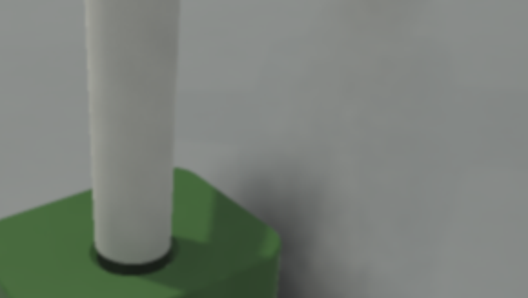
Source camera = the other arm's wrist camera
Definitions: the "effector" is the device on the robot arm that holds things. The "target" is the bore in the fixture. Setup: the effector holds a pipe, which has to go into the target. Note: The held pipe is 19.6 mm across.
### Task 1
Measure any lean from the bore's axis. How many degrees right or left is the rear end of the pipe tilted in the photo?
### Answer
3.8° right.

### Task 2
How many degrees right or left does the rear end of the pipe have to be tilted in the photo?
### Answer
3.8° left.
